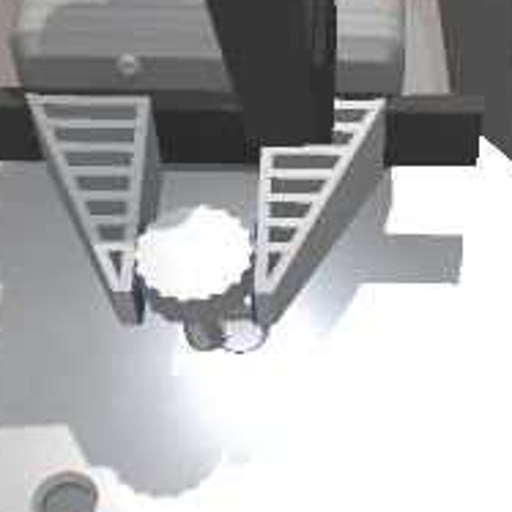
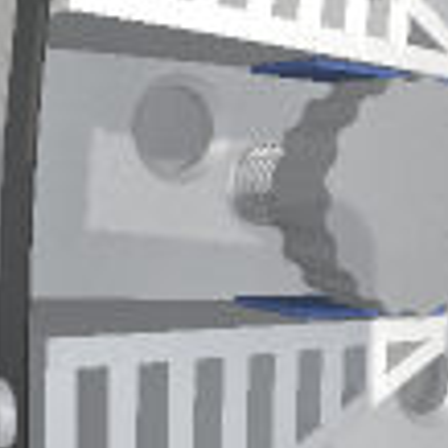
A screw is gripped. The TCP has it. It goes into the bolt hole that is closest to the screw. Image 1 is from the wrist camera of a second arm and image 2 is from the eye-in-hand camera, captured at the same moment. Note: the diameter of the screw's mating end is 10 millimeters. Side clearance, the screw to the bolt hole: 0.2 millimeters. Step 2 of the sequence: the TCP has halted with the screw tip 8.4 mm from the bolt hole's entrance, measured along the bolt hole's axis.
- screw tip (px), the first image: (207, 334)
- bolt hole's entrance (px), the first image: (240, 328)
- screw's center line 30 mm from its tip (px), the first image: (194, 256)
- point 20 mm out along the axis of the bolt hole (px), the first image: (234, 279)
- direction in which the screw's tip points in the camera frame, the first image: [-0.04, 0.59, 0.81]
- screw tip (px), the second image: (260, 184)
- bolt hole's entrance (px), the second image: (182, 128)
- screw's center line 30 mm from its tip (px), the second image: (415, 195)
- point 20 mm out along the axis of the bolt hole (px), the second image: (263, 125)
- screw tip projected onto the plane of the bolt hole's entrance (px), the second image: (227, 182)
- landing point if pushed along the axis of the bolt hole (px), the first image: (210, 354)
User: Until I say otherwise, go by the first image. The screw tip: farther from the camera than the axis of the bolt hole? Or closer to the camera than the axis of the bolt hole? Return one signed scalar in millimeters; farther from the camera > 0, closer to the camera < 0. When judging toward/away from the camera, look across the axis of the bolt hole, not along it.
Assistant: -5.8
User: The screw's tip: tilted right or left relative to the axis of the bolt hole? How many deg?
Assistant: right, 0.2°
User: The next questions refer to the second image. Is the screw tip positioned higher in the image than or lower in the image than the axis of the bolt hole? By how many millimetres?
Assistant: lower, 6.7 mm
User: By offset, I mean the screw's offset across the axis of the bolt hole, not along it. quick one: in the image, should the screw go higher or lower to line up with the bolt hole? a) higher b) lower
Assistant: a
